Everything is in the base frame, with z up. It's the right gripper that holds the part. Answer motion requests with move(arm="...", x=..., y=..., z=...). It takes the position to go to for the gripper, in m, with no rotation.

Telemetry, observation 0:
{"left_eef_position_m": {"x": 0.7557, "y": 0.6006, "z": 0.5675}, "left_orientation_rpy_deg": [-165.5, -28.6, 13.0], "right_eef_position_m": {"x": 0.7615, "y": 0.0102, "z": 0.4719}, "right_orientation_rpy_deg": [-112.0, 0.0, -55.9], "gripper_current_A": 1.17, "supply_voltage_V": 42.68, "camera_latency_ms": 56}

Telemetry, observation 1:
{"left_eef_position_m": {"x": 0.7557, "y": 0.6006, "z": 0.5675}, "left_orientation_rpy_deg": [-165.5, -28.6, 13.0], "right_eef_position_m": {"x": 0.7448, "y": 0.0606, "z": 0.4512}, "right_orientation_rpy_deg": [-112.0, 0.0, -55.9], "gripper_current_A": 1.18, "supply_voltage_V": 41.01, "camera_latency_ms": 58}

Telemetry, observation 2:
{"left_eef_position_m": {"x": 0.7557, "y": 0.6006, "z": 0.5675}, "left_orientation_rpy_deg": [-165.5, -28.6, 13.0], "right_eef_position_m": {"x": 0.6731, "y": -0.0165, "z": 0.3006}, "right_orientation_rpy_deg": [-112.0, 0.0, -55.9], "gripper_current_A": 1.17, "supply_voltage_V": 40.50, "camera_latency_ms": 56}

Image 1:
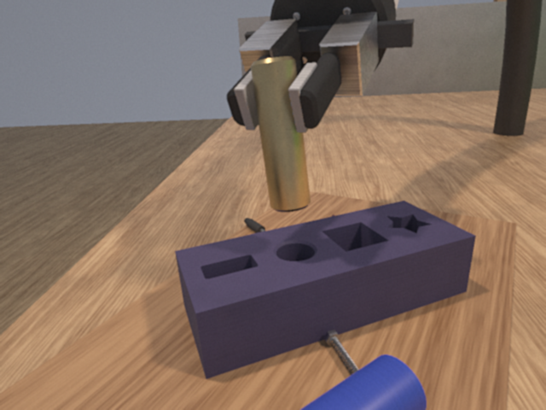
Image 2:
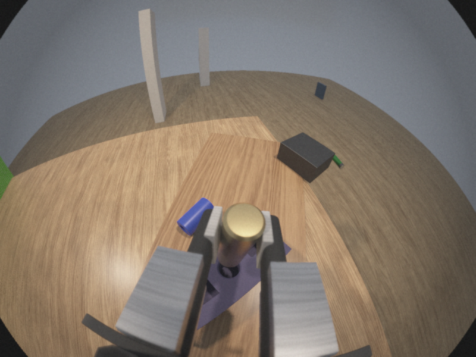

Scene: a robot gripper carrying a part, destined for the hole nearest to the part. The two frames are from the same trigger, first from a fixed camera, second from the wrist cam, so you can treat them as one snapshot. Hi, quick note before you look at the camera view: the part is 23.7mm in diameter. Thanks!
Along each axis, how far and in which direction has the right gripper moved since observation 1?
{"x": -0.0717, "y": -0.0771, "z": -0.1506}
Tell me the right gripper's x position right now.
0.6731 m
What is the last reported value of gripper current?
1.17 A
